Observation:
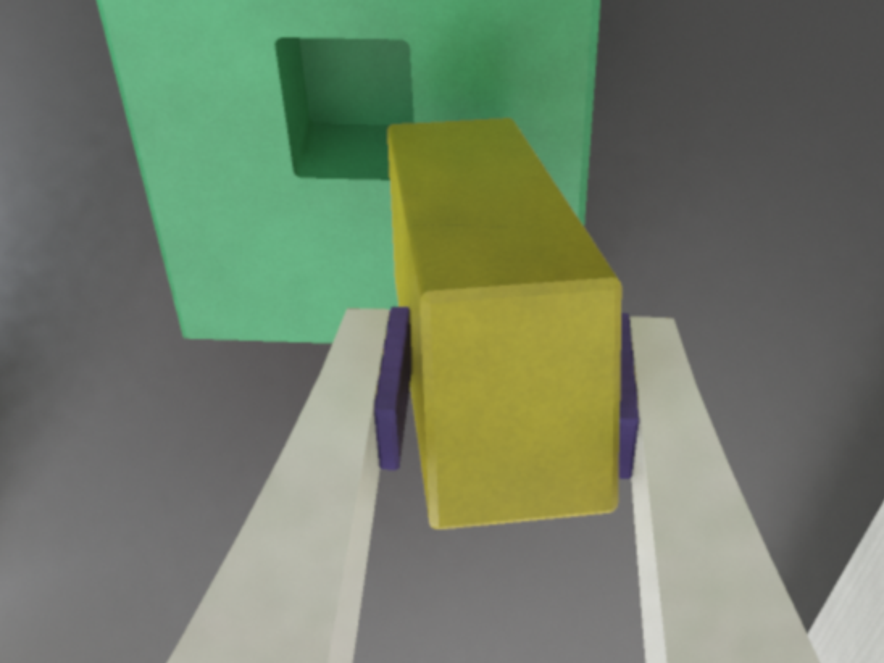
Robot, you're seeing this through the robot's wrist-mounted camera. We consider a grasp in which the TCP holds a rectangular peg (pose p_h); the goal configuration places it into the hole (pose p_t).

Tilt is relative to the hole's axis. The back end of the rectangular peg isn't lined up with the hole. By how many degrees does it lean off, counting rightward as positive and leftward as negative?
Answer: +6°
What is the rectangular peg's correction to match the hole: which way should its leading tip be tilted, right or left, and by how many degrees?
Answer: Right, 6 degrees
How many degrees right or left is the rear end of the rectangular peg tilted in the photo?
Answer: 6° right.
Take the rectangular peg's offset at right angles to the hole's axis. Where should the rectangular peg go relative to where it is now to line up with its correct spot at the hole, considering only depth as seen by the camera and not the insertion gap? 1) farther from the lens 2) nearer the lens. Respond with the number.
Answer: 2
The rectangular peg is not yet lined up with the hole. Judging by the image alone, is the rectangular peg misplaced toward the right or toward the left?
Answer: Toward the right
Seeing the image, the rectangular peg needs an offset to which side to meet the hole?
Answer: The left
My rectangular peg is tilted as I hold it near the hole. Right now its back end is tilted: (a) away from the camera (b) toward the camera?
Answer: b
